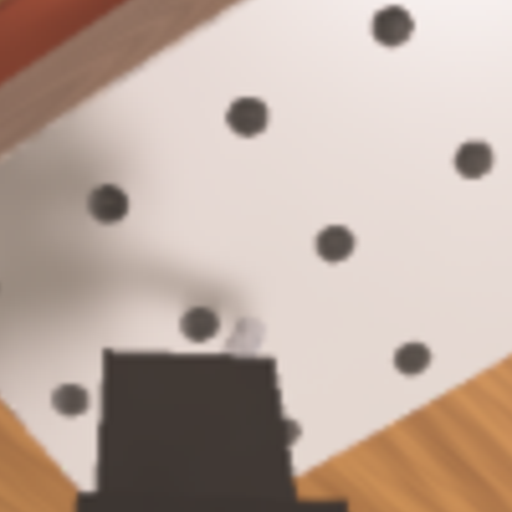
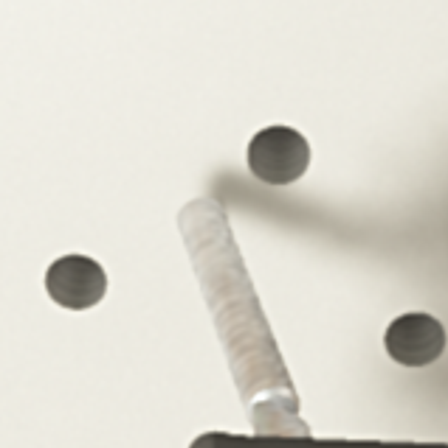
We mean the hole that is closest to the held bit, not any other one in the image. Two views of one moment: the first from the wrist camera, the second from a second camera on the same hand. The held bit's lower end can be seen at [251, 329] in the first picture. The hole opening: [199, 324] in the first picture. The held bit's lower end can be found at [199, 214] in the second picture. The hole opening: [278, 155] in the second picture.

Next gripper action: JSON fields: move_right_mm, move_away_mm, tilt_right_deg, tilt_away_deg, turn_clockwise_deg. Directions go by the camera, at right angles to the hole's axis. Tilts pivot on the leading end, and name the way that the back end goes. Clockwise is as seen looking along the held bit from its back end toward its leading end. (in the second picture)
{"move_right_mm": 7.3, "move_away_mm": -3.7, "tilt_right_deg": -15, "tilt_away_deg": -10, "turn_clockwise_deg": 0}
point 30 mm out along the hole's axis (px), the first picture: [206, 431]
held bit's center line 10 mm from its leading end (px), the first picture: [239, 351]
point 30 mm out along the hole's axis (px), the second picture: [277, 287]
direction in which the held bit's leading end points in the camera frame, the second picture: [-0.25, -0.54, 0.80]
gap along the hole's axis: 7.4 mm
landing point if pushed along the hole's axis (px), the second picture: [202, 184]
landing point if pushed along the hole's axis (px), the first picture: [248, 306]
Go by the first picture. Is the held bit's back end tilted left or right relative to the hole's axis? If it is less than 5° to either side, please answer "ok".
left
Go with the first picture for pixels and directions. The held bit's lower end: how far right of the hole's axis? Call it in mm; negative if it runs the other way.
+7.8
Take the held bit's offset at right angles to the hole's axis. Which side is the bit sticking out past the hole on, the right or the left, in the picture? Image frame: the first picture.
right
